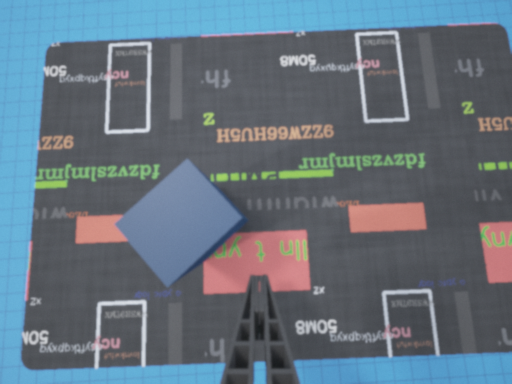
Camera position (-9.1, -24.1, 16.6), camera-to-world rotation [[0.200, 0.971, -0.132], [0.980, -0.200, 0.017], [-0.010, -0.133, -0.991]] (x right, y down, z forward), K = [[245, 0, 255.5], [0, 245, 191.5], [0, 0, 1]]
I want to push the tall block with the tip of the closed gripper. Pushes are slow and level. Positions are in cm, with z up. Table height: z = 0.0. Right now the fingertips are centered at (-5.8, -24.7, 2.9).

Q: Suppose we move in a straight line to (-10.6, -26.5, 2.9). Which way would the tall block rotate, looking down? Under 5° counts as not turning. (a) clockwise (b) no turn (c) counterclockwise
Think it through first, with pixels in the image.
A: The push goes from (259, 288) to (211, 206).
In the image, it goes mostly up.
The center of mass is at (197, 221).
The push's line passes right of the center of mass.
Pushing up, right of the center of mass, turns it counterclockwise.
Answer: c
